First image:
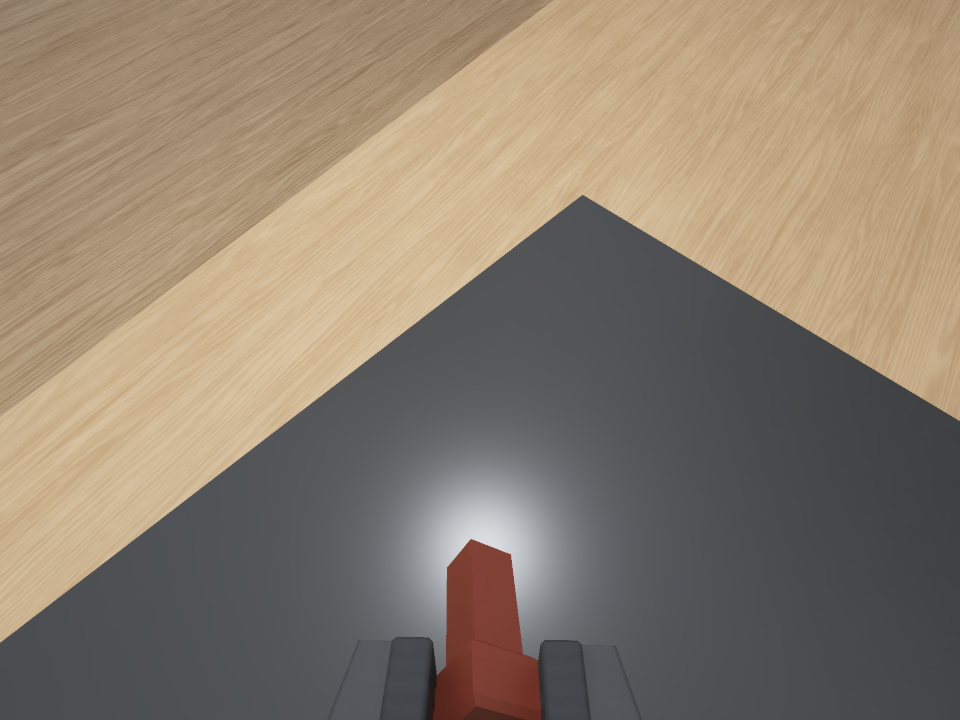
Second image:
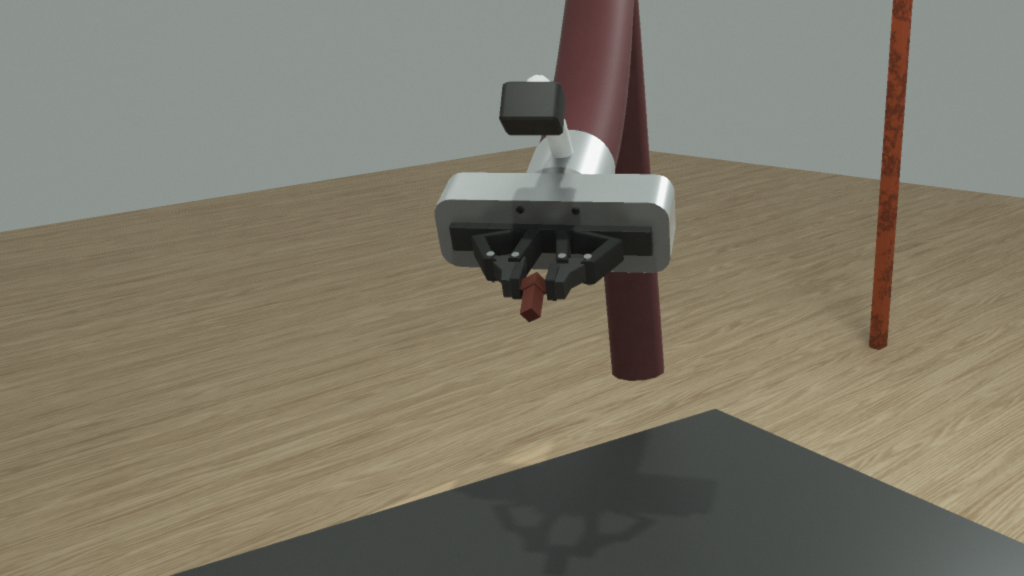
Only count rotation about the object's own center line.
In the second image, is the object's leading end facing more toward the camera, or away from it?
toward
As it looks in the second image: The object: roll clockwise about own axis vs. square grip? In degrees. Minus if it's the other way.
-31
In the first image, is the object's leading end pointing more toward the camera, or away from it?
away
